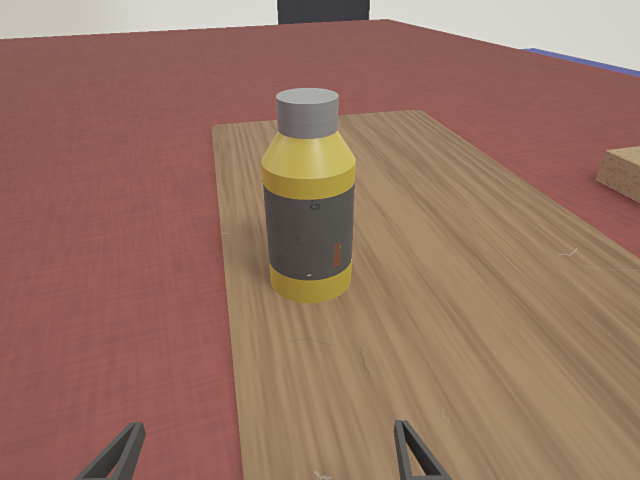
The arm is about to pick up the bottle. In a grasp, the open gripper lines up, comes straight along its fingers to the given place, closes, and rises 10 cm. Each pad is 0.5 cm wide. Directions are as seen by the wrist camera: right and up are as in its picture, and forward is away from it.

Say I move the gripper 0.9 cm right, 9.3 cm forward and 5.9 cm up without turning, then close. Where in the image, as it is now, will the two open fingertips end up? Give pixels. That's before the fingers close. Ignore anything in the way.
(237, 224) and (380, 223)

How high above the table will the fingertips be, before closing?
4.5 cm

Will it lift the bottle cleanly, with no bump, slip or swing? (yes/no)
no
